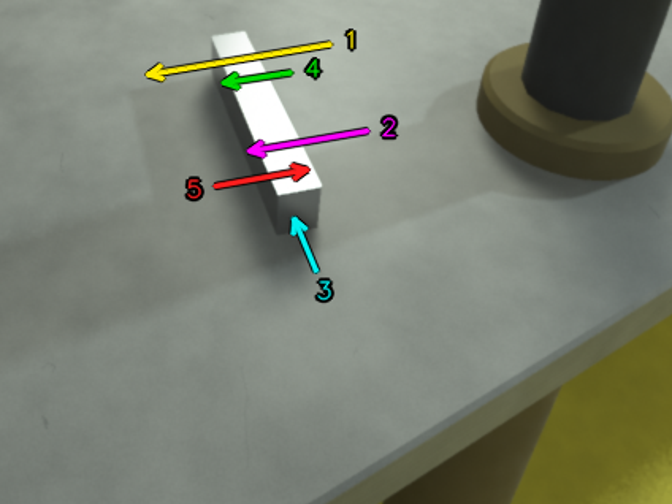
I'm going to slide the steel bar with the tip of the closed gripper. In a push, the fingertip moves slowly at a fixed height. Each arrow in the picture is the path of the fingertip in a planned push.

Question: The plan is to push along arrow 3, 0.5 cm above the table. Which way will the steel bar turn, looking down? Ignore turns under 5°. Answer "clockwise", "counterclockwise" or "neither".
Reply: neither
